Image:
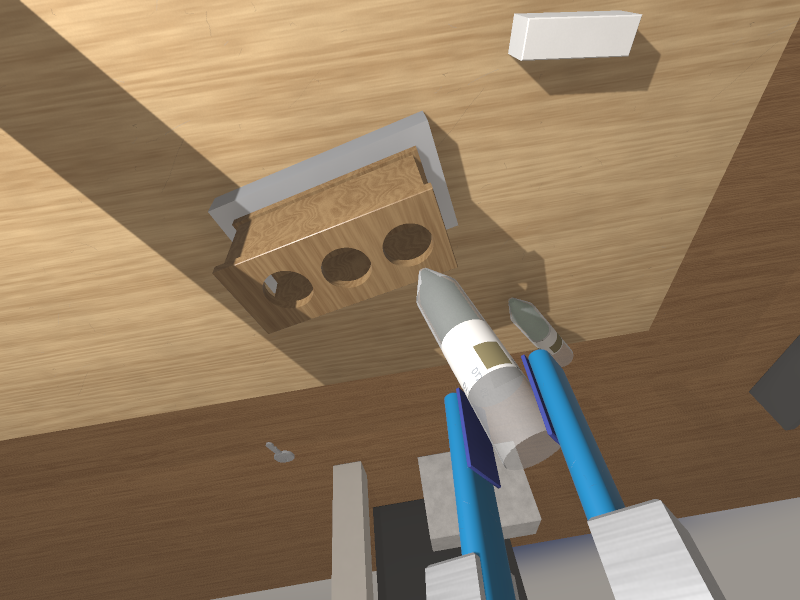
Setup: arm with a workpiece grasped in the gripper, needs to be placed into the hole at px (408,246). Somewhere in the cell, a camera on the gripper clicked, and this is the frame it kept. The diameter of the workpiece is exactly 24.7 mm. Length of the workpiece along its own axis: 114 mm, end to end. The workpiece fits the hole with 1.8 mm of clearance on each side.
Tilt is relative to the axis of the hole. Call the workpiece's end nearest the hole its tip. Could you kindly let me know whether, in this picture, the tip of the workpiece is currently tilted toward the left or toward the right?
The tip is tilted toward the left.
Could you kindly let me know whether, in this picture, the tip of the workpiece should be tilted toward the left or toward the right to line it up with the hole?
The tip should be tilted toward the right.
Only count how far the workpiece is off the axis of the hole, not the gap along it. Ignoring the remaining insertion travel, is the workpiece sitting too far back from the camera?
Yes.
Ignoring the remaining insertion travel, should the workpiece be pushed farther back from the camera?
No.
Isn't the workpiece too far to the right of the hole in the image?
Yes
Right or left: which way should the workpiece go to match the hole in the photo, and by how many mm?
Left, 4.9 mm
